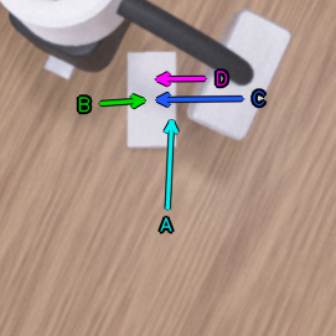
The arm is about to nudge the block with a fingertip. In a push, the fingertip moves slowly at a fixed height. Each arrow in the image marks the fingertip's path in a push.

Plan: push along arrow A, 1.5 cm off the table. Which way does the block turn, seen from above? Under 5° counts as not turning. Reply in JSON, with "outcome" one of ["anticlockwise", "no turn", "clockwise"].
{"outcome": "anticlockwise"}
